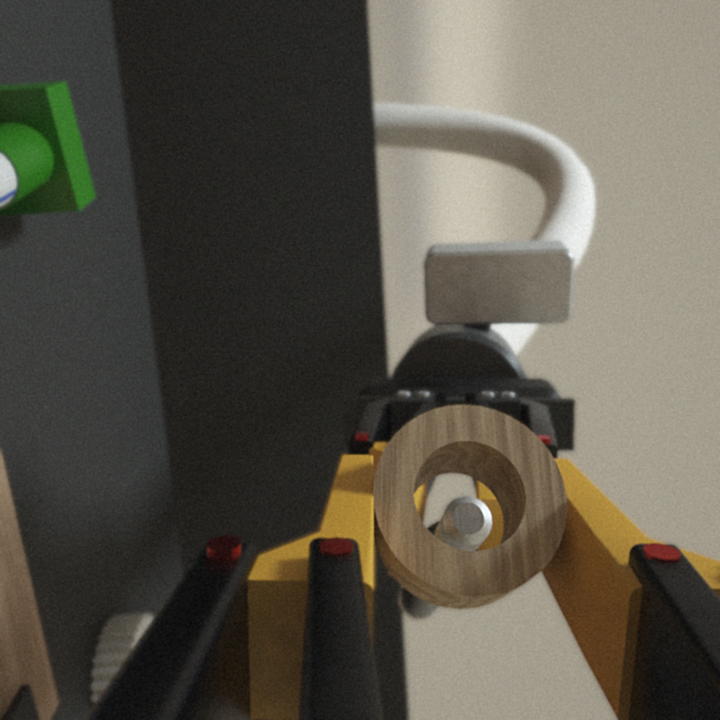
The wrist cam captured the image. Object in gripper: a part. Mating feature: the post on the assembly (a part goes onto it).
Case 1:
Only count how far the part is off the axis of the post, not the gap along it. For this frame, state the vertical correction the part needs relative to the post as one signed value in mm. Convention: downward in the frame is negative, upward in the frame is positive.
+3 mm
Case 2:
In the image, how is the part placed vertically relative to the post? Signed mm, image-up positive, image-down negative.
-3 mm
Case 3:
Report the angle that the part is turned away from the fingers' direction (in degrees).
38.3
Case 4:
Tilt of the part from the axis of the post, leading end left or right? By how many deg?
0.0°
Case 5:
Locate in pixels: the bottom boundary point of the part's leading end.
(461,609)
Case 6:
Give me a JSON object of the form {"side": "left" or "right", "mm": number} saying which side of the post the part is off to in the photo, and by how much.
{"side": "left", "mm": 4}
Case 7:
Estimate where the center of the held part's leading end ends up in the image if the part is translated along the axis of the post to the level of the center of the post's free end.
(449,530)
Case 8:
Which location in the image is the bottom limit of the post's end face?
(469,534)
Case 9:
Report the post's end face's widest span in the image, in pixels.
33
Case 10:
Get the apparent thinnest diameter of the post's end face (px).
31
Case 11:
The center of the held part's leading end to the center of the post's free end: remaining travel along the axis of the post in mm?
9 mm
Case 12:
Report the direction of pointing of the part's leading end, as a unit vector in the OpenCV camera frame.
[0.00, 0.46, 0.89]
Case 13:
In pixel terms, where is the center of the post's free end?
(468,518)
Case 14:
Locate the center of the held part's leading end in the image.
(455,520)
